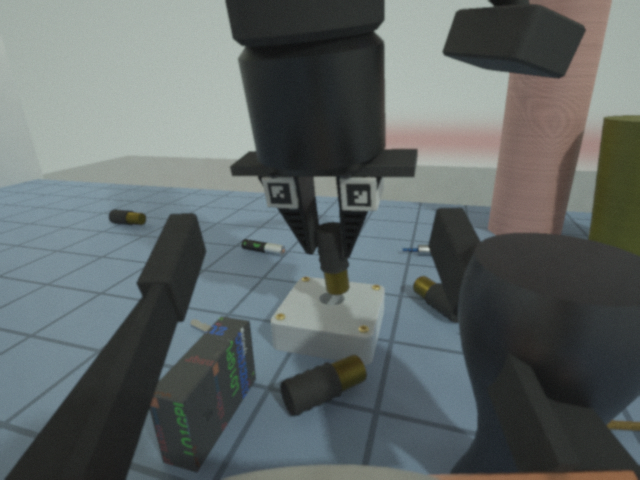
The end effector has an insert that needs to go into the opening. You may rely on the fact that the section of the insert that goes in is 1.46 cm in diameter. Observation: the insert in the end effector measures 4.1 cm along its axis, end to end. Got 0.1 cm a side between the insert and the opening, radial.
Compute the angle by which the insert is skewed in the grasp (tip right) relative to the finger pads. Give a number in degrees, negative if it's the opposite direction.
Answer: +3.7

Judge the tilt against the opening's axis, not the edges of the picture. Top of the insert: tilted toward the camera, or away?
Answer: Toward

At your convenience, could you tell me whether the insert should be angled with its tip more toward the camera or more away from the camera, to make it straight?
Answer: Toward

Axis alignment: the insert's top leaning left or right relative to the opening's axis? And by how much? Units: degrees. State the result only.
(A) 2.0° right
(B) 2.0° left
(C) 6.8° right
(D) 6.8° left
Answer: D

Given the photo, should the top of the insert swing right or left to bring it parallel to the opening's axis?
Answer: Right

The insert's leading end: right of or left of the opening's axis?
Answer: Right

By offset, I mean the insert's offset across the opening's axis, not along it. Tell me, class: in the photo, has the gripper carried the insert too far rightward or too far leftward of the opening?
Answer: It has carried it too far rightward.

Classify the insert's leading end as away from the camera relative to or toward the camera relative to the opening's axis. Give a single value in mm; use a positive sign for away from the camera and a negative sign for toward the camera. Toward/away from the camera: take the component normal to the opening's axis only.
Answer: -8.0

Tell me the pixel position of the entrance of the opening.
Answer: (331, 298)

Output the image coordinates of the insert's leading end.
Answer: (338, 288)

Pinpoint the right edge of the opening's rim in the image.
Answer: (344, 298)

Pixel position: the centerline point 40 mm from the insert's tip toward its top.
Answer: (329, 229)

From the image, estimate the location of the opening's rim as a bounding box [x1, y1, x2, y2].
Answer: [319, 291, 344, 305]

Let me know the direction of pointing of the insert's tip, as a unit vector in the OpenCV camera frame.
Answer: [0.14, 0.89, 0.42]

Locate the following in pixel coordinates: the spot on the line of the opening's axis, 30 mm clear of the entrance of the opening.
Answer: (331, 255)

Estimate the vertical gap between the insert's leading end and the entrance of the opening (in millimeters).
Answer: 11.4 mm

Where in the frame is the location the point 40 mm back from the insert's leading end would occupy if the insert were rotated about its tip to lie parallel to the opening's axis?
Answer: (337, 226)

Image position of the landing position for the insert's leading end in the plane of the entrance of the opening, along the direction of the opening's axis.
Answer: (338, 305)

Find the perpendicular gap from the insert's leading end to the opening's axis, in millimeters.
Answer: 8.9 mm
